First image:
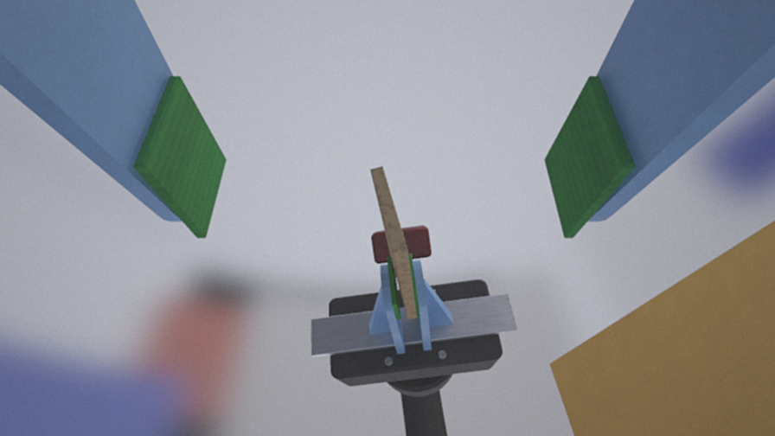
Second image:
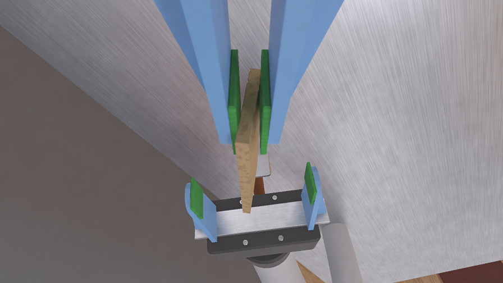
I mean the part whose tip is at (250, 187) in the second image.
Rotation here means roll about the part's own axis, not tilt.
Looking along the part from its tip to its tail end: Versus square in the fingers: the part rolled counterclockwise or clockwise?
Counterclockwise

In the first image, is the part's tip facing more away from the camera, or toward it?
Toward

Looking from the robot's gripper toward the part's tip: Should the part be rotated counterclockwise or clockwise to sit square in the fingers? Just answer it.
Counterclockwise

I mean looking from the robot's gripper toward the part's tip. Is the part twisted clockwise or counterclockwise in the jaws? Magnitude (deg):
8° clockwise

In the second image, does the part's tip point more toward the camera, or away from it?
Away

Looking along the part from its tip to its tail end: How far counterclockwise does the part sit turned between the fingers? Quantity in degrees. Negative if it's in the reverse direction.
8
